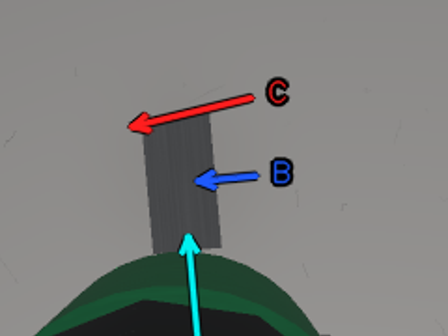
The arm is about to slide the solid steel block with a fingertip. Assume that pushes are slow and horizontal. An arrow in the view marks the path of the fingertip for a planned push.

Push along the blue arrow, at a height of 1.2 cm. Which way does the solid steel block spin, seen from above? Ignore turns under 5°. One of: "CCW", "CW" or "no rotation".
no rotation
